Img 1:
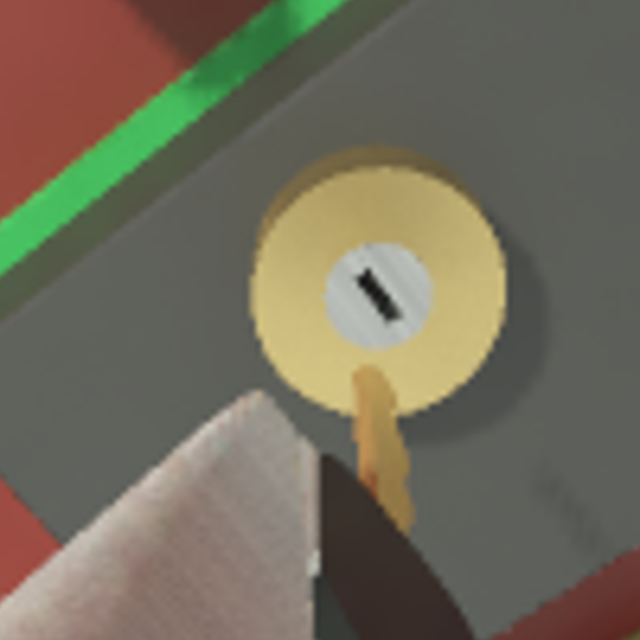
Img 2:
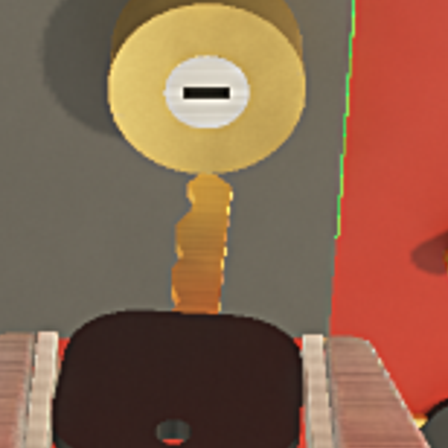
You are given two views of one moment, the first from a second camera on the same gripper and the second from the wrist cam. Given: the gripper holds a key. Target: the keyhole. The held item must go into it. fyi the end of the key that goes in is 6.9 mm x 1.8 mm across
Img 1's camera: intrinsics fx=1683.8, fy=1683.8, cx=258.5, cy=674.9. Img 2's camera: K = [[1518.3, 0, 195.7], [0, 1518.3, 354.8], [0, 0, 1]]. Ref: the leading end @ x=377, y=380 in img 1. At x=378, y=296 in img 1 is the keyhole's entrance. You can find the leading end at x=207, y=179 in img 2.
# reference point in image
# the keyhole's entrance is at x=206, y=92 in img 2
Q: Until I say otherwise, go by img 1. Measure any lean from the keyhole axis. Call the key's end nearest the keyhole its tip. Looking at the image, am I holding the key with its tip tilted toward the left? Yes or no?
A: No

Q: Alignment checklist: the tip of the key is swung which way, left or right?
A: right
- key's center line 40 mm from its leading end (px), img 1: x=395, y=581

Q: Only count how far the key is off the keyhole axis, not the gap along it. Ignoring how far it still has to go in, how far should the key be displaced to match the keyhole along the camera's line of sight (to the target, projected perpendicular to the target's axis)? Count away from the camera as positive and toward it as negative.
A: -1.0 mm
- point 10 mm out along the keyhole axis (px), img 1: x=383, y=322
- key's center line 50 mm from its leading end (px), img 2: x=177, y=407
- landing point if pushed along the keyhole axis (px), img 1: x=365, y=307
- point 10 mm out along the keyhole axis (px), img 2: x=207, y=129

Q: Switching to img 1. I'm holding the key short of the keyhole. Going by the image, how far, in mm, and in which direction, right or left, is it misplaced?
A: 1.7 mm, left

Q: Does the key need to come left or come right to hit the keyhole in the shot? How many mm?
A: Right, 1.7 mm
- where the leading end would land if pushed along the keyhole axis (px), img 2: x=206, y=81

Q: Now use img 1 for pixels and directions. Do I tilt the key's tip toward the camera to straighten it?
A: No.

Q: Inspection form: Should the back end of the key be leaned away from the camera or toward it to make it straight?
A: The back end should be leaned 6° toward the camera.
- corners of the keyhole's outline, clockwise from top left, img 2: x=183, y=86, x=230, y=86, x=230, y=98, x=183, y=98
